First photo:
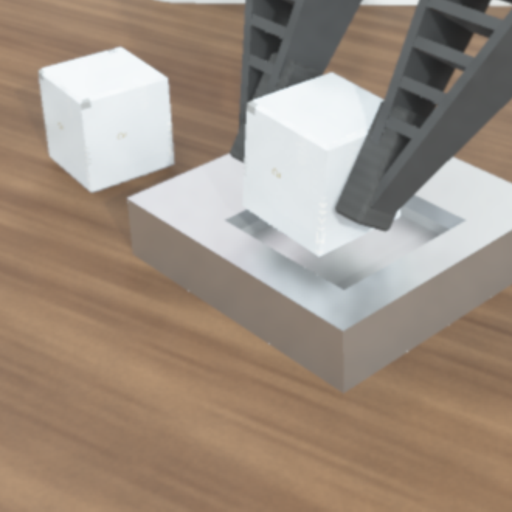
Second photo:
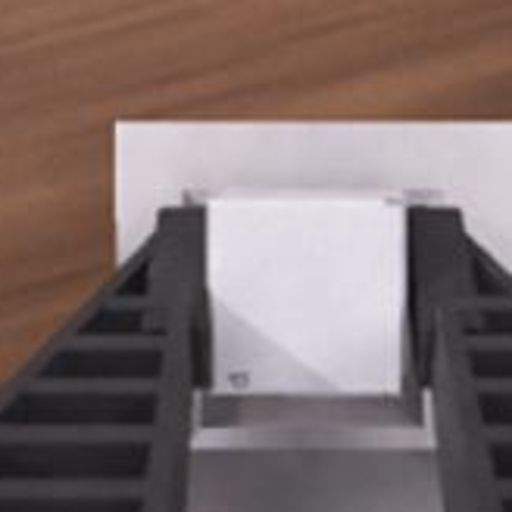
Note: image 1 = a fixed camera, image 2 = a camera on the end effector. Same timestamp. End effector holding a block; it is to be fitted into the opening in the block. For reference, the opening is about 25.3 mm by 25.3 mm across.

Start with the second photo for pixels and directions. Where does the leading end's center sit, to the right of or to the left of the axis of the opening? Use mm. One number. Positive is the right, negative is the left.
0

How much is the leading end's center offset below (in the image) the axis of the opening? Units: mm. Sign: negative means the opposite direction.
-5

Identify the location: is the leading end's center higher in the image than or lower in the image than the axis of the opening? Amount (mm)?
Higher, 5 mm

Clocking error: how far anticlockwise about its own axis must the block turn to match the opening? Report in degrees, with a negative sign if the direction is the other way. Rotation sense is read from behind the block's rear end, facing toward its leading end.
0

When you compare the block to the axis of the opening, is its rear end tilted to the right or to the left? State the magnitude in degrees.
Left, 4°

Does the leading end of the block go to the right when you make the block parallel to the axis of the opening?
No

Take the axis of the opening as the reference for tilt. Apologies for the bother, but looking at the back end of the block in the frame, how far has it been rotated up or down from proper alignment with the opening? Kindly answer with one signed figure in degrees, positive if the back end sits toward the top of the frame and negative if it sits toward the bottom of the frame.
-3°

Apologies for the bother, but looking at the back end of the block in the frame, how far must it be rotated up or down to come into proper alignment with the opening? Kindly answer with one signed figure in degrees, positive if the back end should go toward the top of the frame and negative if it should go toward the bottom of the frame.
+3°

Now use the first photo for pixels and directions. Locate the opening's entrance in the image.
[345, 220]

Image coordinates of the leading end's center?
[321, 214]

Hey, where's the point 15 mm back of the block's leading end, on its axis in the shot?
[327, 135]

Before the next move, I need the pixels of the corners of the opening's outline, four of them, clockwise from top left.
[239, 220], [346, 168], [450, 220], [344, 280]

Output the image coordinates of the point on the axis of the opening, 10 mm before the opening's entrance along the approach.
[345, 168]

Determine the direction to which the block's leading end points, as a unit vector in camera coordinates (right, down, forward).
[-0.10, 0.87, 0.48]

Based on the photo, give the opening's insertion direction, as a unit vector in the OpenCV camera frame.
[-0.01, 0.89, 0.47]

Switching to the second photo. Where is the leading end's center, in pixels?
[316, 272]

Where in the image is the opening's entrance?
[313, 318]

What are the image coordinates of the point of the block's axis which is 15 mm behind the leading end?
[308, 291]

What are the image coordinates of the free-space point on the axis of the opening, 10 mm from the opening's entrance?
[316, 329]

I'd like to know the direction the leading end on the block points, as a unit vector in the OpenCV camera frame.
[0.08, -0.09, 0.99]

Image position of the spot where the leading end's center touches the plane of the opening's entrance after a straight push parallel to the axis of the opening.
[315, 270]

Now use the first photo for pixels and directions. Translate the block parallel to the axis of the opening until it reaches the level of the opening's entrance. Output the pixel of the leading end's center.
[321, 231]

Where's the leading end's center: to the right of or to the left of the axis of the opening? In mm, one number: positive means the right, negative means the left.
-4

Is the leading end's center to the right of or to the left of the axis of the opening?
Left
